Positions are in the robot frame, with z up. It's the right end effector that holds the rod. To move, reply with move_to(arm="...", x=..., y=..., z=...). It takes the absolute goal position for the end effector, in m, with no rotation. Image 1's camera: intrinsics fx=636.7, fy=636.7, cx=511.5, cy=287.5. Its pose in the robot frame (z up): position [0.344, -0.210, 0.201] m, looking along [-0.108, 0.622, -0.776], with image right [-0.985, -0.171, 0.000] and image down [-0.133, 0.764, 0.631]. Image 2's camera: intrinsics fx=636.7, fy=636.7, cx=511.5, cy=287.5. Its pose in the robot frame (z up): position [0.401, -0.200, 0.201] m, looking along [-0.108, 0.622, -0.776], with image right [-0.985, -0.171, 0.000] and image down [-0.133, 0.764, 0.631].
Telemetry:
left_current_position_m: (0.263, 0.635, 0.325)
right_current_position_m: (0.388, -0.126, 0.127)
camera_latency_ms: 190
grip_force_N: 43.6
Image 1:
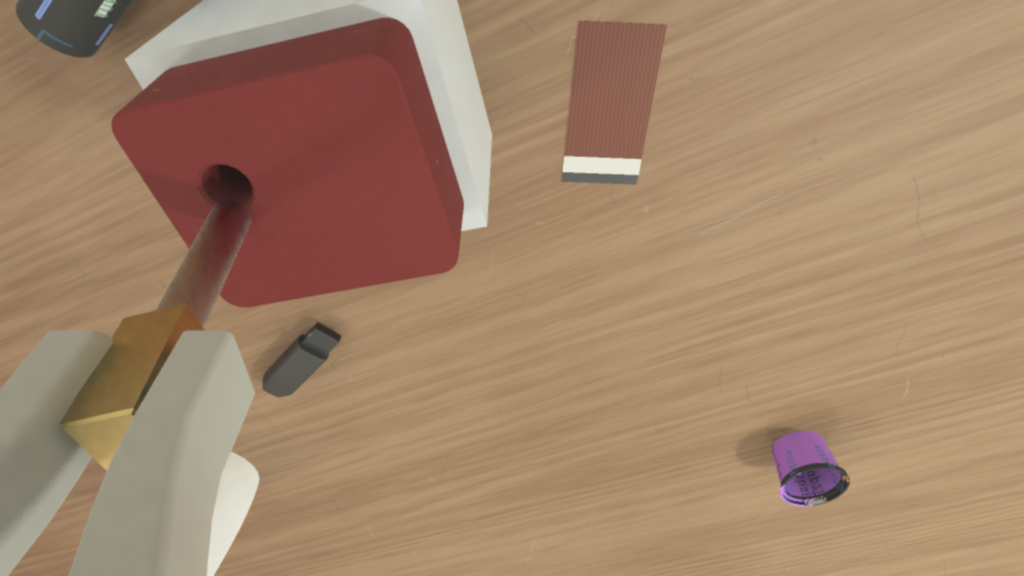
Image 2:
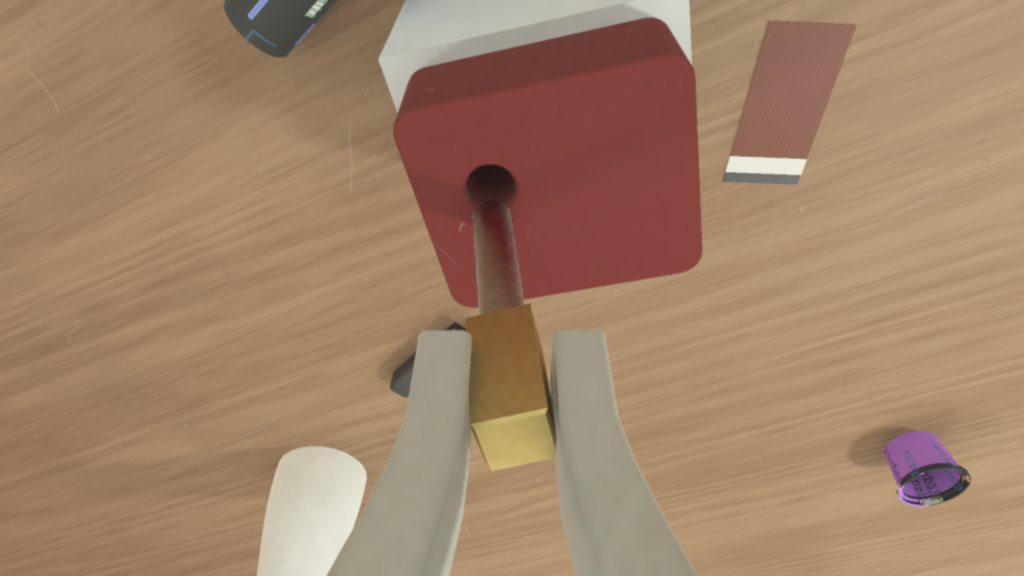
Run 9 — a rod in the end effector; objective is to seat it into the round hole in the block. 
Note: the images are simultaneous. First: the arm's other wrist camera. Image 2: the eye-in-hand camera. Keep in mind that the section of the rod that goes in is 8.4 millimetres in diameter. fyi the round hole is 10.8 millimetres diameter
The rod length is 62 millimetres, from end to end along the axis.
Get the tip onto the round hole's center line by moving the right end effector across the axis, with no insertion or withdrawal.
move_to(arm="right", x=0.389, y=-0.132, z=0.127)
